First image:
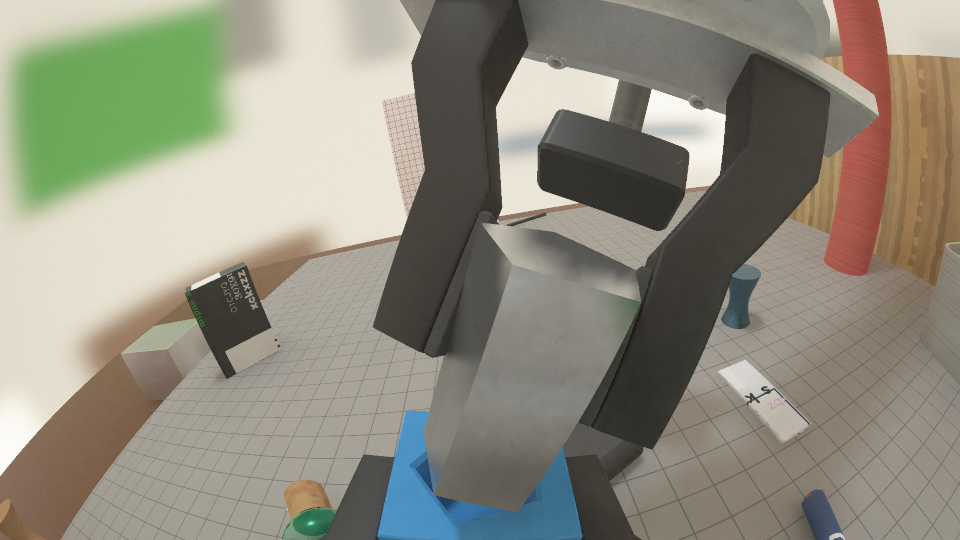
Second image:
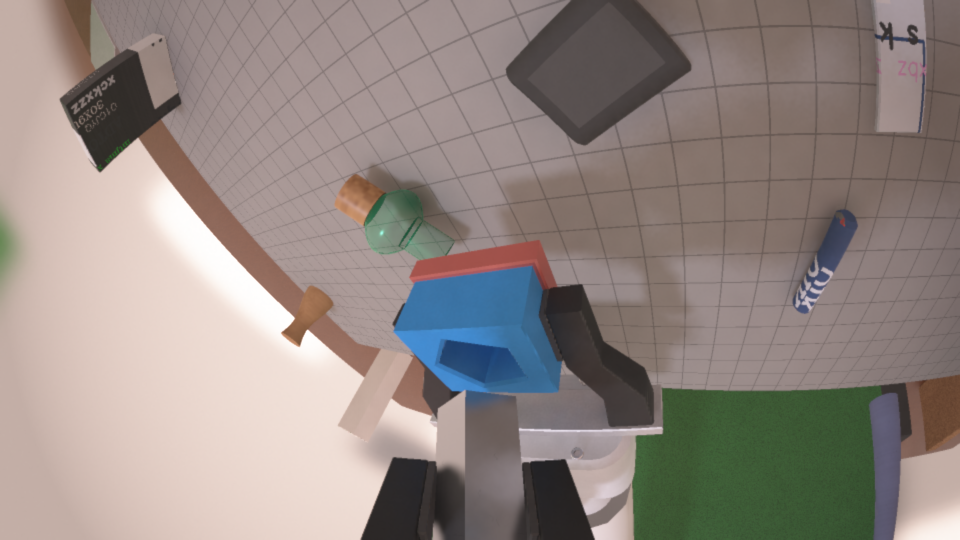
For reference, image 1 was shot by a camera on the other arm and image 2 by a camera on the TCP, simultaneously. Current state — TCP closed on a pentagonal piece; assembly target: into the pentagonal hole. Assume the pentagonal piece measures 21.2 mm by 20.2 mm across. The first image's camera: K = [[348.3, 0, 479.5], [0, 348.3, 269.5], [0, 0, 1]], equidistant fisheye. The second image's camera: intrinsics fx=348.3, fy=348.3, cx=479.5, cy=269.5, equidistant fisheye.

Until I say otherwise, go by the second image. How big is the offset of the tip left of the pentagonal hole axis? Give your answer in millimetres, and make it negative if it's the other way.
-3.0
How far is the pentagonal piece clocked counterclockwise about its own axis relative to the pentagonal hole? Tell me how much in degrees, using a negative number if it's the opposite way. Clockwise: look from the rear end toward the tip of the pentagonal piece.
-23
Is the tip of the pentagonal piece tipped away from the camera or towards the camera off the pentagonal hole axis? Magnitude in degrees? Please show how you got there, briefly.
If it were straight, the pentagonal piece would be seen about 71° from end-on
It's seen about 64° from end-on
Its rear end leans 71 - 64 = 7° towards the camera, so its tip points away from the camera
So: 7° away
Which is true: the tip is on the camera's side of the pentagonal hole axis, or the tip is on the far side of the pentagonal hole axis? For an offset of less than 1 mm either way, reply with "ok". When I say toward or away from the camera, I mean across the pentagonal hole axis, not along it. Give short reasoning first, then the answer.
The second image: tip at (480,408), pentagonal hole at (479,366)
The first image: tip at (481,461), pentagonal hole at (479,468)
Let g be the gap along the axis, d the offset away from the second image's camera, and s the offset to the right in the second image
s ≈ 3.0 mm
In the second image it looks 11.0 mm out along the axis: 0.9 g + 0.44 d - 0.01 s = 11.0
In the first image it looks 1.2 mm out along the axis: 0.59 g - 0.7 d - 0.4 s = 1.2
Solving: g = 9.9 mm, d = 4.9 mm
So: Far side
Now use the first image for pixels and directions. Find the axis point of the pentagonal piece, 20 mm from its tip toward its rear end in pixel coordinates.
(519,374)
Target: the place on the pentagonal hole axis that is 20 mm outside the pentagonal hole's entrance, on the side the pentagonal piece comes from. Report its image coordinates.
(479,396)
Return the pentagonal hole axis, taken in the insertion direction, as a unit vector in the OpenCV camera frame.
[0.00, 0.93, 0.36]
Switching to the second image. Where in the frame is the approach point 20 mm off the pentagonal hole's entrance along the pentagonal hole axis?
(460,436)
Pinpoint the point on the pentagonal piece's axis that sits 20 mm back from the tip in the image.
(481,480)
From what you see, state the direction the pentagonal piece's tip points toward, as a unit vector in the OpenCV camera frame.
[-0.02, -0.66, 0.75]
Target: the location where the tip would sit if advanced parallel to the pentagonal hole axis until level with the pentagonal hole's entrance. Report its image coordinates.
(487,376)
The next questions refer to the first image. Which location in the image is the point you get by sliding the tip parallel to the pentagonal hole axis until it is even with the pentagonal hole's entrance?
(481,491)
